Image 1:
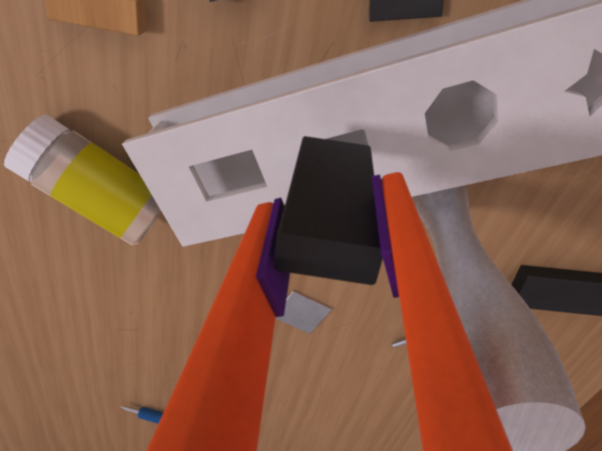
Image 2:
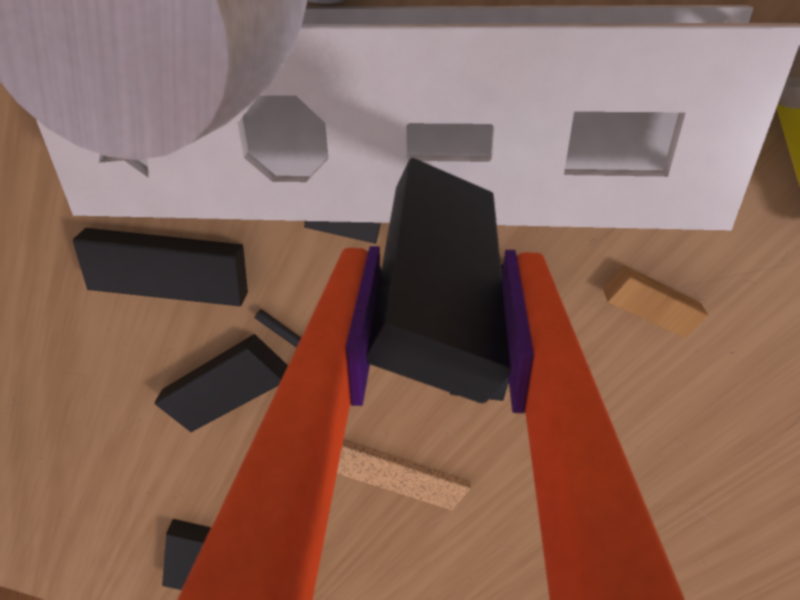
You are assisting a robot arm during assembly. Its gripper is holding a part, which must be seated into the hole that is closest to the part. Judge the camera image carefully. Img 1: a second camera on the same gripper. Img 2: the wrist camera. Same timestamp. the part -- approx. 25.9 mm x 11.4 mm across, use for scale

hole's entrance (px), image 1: (337,149)
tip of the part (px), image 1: (334,154)
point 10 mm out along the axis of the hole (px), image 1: (336,159)
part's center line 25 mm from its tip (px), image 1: (332,183)
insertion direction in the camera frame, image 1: [0.08, -0.58, 0.81]
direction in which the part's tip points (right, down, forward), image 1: [0.09, -0.52, 0.85]
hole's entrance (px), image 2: (449,142)
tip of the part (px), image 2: (444,191)
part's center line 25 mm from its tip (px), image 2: (442,241)
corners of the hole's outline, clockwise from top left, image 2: (405,123), (494,123), (491,162), (406,160)
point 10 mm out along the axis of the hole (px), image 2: (449,155)
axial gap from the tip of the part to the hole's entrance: 19.9 mm
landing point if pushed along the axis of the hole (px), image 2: (445,164)
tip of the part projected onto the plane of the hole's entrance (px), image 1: (335,133)

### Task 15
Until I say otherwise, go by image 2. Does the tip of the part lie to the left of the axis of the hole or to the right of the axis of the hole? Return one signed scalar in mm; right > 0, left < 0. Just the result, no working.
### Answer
-1.0

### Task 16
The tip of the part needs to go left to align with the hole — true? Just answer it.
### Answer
no

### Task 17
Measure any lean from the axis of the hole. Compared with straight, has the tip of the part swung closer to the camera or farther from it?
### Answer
closer

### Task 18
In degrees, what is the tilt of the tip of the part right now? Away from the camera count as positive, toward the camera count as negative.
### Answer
-4°

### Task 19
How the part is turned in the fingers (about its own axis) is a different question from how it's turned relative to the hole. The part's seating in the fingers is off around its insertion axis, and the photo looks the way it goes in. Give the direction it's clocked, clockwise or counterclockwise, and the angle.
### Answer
clockwise, 24°

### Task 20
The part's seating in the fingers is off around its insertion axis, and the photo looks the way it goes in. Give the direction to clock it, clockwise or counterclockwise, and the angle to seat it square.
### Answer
counterclockwise, 24°

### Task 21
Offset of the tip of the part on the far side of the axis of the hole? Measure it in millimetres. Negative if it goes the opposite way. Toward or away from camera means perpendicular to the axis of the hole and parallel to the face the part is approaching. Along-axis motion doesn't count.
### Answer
+6.9

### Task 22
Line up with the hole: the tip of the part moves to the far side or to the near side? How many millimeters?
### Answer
6.9 mm to the near side

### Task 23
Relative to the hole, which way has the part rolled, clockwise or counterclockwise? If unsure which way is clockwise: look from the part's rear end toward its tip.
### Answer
clockwise

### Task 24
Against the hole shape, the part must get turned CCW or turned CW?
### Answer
CCW
